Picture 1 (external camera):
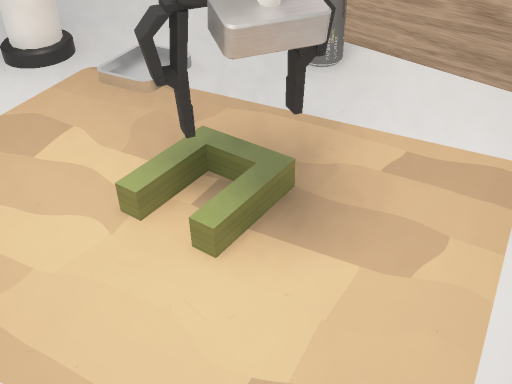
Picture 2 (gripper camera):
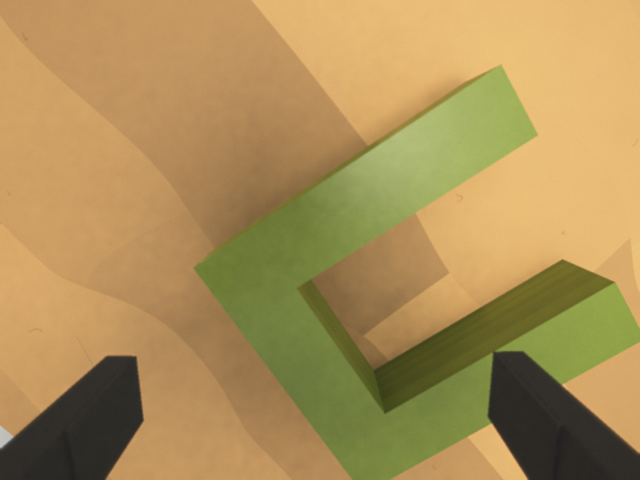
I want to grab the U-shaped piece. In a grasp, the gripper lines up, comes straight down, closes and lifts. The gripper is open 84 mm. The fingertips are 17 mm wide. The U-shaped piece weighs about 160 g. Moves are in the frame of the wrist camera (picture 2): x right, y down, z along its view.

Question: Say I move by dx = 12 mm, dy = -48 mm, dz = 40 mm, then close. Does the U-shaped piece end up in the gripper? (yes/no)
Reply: yes

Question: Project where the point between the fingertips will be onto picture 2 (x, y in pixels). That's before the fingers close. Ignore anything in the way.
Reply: (351, 203)

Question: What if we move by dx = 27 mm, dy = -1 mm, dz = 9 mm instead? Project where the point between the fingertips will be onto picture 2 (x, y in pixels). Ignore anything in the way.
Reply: (420, 372)
